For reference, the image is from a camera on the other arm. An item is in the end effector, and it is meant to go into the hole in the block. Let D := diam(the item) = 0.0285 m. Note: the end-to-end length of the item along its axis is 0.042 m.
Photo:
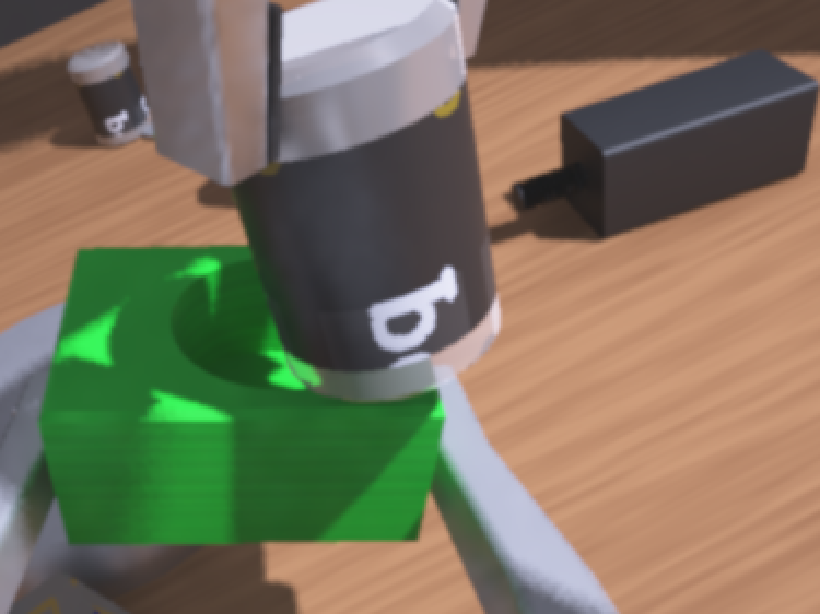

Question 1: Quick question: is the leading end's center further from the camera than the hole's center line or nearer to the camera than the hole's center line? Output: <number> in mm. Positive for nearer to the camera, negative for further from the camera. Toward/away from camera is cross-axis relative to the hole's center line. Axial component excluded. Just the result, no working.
12.9
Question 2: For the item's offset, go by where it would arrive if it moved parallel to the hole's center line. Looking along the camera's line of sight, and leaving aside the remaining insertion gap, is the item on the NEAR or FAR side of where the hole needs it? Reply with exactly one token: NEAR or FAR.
NEAR
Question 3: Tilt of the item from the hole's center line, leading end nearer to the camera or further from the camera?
Nearer
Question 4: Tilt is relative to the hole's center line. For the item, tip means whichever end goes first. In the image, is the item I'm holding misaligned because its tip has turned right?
Yes
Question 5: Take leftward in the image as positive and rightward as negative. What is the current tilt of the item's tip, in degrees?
-17.1°
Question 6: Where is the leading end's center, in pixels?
(392, 344)
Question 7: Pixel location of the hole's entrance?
(276, 317)
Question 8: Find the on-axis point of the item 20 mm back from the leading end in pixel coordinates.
(361, 212)
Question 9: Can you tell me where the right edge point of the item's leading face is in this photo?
(485, 328)
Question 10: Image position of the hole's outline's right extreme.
(383, 324)
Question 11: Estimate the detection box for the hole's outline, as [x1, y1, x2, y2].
[171, 257, 383, 388]
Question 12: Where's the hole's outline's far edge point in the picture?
(285, 257)
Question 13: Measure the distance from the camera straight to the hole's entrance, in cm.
13.2 cm
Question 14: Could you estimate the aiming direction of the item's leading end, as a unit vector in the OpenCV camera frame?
[0.30, 0.77, 0.57]
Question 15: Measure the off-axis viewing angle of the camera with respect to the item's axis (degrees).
56.4
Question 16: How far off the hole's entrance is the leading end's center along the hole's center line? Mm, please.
6.7 mm
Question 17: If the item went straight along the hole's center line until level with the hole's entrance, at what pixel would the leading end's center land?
(386, 381)
